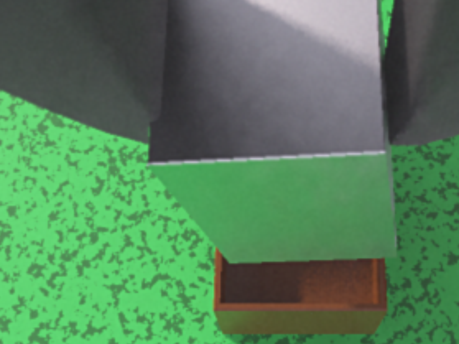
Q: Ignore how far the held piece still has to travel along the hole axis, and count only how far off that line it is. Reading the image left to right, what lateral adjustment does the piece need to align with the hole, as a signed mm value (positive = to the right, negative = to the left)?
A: -1.6 mm
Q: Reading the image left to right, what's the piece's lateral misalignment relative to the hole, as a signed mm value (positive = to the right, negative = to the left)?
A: +1.6 mm
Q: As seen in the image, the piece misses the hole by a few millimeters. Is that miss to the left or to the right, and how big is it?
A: To the right, 1.6 mm
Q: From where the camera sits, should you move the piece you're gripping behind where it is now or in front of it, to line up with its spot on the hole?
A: In front
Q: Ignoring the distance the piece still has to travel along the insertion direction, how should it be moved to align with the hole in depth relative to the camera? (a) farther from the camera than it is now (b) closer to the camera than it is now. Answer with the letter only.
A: b
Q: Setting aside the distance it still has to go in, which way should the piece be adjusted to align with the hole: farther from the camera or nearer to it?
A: Nearer
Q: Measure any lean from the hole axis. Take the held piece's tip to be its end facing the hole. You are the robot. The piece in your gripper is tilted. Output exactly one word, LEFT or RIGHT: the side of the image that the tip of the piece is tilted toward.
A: RIGHT
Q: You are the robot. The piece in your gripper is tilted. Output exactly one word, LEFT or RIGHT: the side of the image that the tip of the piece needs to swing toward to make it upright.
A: LEFT
